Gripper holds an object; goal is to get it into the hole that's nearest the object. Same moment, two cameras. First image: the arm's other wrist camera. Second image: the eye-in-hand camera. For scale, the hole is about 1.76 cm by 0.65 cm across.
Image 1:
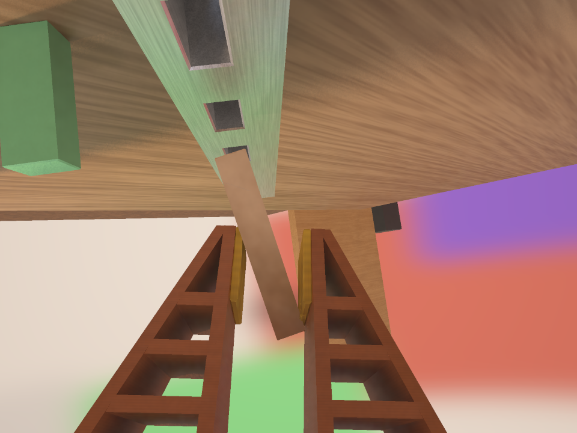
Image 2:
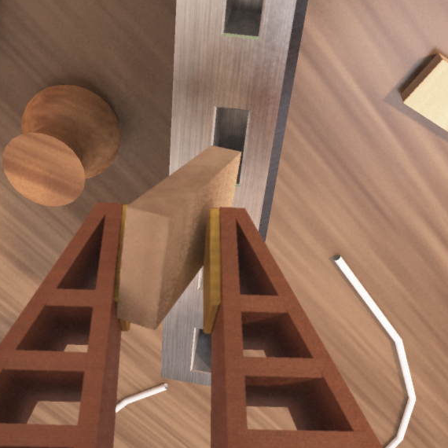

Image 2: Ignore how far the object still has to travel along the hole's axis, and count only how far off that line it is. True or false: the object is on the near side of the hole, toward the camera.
False
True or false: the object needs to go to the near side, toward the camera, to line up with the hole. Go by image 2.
True
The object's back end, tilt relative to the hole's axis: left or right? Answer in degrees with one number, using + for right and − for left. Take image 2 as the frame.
-12
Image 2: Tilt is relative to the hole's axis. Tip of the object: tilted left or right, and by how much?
Right by 12°
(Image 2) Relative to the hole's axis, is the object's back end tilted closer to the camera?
yes
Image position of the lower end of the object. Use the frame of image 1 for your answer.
(230, 153)
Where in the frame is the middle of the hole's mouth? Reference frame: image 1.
(226, 117)
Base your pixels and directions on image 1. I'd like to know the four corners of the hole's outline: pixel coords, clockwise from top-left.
(205, 104), (238, 100), (243, 128), (216, 131)
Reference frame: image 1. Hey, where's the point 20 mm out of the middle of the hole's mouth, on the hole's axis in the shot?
(237, 206)
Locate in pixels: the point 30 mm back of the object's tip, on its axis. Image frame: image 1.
(274, 284)
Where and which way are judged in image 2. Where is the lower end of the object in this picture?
(219, 189)
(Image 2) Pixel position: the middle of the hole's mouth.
(228, 148)
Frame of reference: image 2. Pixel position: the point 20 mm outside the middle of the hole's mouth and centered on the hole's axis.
(216, 202)
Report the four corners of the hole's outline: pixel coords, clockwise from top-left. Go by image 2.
(216, 108), (248, 112), (239, 185), (209, 181)
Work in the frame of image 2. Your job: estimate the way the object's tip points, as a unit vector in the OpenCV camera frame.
[0.32, -0.29, 0.90]
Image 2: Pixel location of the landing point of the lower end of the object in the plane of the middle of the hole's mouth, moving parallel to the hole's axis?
(225, 165)
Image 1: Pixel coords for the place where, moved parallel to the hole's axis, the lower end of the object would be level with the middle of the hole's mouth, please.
(225, 110)
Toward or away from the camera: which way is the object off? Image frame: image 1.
Toward the camera
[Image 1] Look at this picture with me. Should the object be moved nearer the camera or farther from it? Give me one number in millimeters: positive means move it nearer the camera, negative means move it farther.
-4.3 mm
